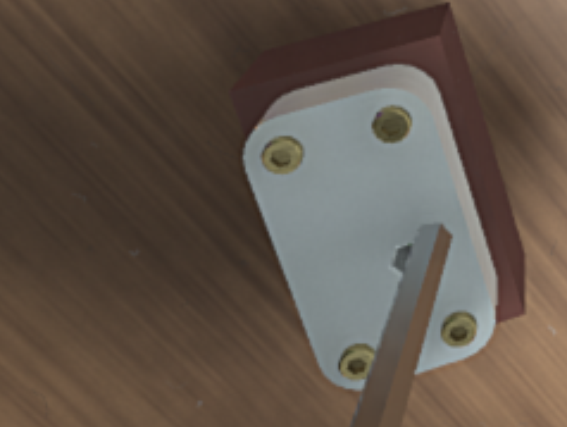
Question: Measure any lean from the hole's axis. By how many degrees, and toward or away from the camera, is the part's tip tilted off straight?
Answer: 4 degrees, toward the camera.
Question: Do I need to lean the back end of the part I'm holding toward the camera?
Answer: Yes.
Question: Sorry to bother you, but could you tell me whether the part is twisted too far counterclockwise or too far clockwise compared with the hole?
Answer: Clockwise
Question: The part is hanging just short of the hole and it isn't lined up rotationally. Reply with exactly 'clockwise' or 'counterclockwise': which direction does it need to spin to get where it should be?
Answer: counterclockwise
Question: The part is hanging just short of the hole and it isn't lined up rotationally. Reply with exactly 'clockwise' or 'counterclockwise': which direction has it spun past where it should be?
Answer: clockwise
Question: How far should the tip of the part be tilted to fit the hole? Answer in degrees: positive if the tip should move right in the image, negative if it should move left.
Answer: -4°
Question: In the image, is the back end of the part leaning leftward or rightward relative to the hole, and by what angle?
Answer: Leftward, 4°
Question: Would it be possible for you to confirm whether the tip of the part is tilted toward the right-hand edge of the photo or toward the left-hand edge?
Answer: It is tilted toward the right-hand edge.
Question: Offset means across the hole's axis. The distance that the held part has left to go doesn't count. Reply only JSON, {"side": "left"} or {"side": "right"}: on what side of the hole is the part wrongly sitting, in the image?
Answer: {"side": "right"}
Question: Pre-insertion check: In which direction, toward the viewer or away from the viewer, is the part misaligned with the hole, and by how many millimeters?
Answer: Toward the viewer, 6 mm
